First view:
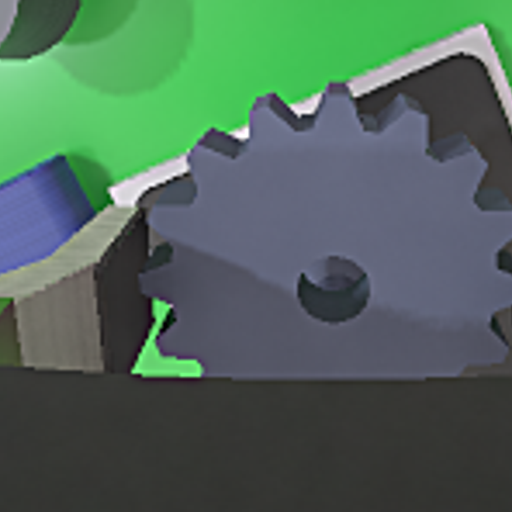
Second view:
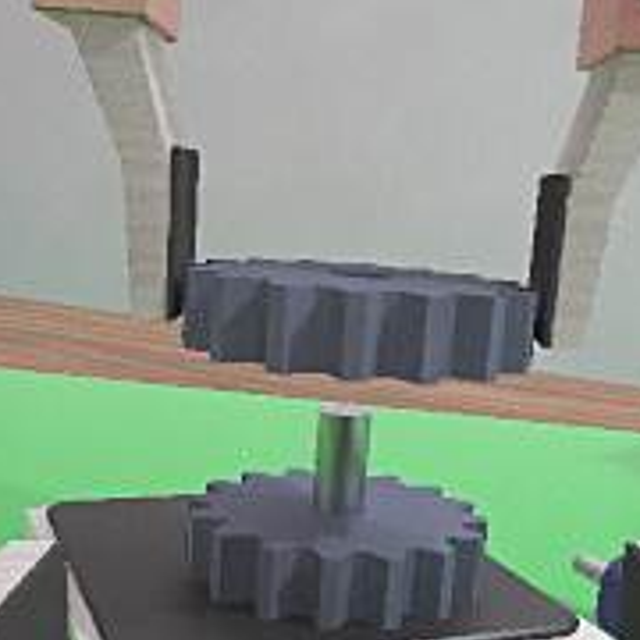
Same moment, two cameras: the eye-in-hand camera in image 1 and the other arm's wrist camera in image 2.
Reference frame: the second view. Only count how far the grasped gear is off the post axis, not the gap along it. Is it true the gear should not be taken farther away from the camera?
No
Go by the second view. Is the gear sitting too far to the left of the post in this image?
No
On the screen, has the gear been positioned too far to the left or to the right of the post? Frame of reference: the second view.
It has been positioned too far to the right.
